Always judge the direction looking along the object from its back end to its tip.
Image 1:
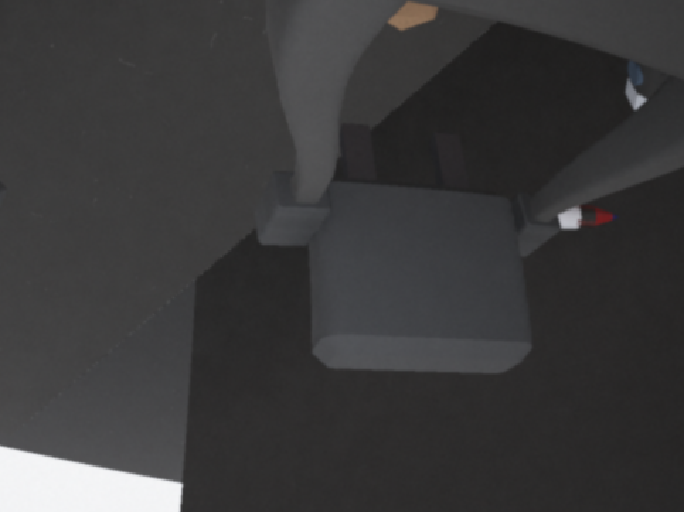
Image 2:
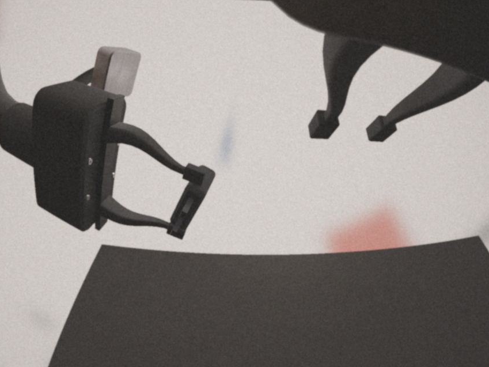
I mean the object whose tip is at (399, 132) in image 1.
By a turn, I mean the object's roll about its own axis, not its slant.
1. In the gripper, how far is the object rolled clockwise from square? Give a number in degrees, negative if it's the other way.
-8

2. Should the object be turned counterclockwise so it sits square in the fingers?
No

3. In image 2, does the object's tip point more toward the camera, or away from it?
Toward
